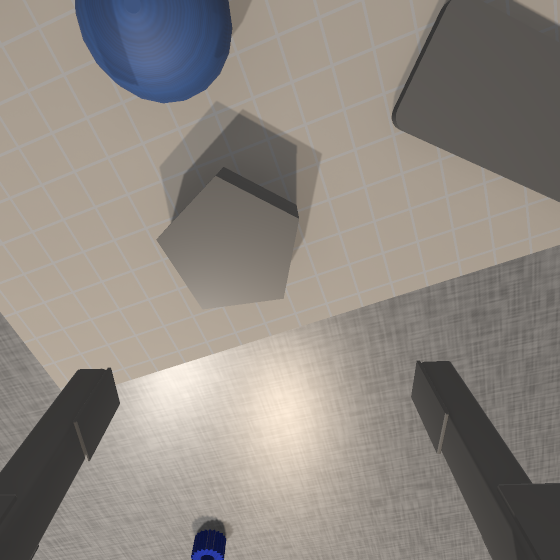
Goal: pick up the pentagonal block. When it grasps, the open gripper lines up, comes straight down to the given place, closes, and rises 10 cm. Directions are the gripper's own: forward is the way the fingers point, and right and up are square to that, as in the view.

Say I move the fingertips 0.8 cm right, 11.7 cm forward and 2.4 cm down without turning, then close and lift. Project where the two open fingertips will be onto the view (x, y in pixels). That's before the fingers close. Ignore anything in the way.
[208, 290] and [360, 286]

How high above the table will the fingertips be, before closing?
1.7 cm

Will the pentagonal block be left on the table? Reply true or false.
true
